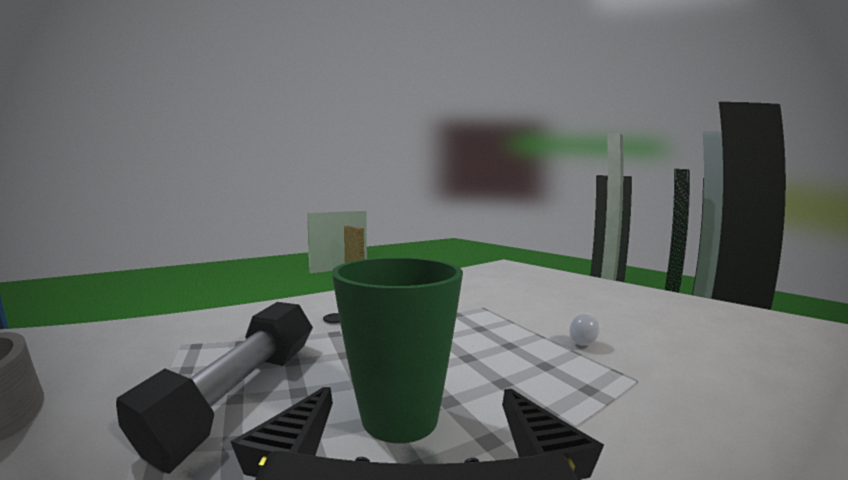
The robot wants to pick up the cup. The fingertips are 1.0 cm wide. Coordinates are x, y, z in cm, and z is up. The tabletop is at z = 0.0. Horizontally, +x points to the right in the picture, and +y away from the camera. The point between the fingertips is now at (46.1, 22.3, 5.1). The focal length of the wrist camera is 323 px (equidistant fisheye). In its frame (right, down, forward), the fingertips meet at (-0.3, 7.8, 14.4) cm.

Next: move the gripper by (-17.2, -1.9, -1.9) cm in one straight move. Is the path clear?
No

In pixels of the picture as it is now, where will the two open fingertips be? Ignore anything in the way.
(104, 380) and (186, 412)
